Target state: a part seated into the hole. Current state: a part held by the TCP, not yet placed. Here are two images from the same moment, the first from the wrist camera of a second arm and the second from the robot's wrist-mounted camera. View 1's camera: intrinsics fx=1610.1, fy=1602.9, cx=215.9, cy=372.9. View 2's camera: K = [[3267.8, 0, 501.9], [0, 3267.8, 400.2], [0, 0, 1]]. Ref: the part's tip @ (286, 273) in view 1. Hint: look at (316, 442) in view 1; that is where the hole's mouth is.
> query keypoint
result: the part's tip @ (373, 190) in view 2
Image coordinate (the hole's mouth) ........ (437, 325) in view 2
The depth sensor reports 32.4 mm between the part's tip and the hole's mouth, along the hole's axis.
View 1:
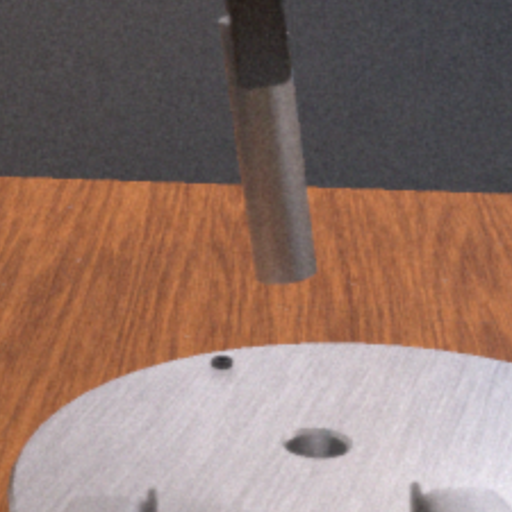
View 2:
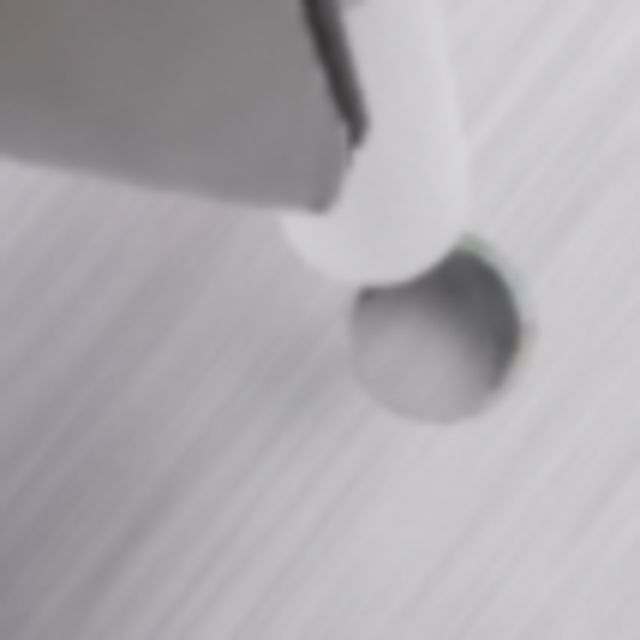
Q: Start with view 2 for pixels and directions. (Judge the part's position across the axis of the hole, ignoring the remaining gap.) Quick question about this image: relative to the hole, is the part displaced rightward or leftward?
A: It's displaced leftward.
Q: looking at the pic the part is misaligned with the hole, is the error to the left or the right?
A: to the left
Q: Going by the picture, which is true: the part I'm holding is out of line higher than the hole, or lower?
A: higher
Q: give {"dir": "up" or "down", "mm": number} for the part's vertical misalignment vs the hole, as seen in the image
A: {"dir": "up", "mm": 1.9}
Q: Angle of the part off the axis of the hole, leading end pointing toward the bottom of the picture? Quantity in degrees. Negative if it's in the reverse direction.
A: 3
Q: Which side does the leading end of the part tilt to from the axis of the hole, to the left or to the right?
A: Right
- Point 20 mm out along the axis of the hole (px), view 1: (322, 340)
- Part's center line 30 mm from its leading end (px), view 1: (263, 103)
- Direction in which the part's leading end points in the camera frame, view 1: [0.14, 0.91, 0.38]
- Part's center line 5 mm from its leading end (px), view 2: (366, 165)
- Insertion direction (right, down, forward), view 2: [-0.11, 0.15, 0.98]
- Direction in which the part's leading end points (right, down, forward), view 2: [0.04, 0.21, 0.98]
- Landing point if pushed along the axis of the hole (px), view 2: (336, 294)
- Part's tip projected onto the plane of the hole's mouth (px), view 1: (278, 443)
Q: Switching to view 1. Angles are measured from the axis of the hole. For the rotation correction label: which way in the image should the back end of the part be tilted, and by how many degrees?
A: Right, 9°
